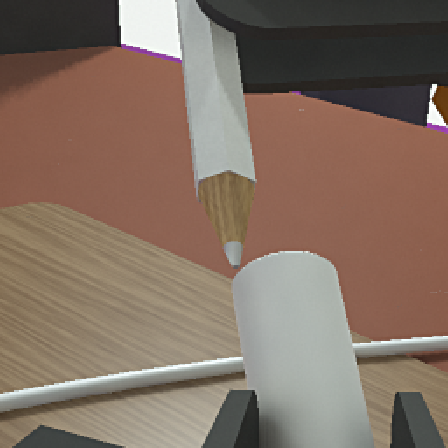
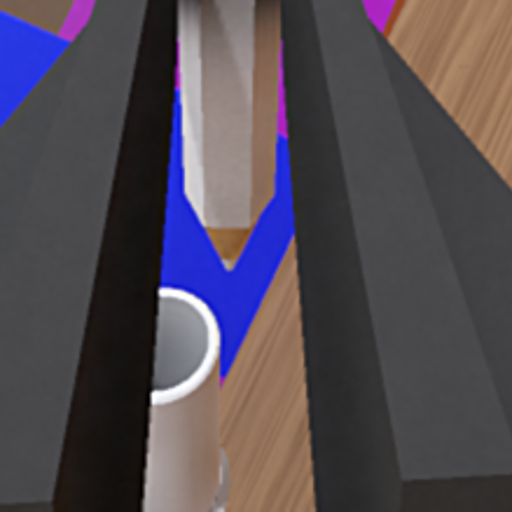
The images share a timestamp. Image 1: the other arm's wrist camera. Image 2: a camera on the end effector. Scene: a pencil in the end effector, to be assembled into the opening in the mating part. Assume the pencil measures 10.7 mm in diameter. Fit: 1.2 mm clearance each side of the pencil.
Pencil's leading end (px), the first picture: [235, 267]
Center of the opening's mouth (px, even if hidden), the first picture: [284, 280]
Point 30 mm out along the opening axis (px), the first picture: [254, 123]
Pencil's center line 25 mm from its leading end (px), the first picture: [220, 144]
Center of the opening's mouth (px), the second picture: [158, 341]
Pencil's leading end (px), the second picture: [229, 266]
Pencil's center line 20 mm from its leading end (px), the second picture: [229, 166]
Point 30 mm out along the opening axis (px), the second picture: [148, 188]
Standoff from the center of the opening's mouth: 8.5 mm
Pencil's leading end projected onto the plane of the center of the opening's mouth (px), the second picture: [229, 305]
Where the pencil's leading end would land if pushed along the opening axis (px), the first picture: [243, 312]
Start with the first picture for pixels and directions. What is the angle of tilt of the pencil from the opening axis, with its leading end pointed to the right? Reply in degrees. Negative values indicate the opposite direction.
-2
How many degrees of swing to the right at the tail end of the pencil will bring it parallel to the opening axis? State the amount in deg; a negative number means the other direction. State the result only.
-2
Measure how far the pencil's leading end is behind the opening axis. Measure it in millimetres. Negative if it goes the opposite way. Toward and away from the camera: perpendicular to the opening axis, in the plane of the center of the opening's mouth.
7.5
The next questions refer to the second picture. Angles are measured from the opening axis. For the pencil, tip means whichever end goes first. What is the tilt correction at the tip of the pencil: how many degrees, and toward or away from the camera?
2° toward the camera
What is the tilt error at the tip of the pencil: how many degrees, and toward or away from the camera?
2° away from the camera
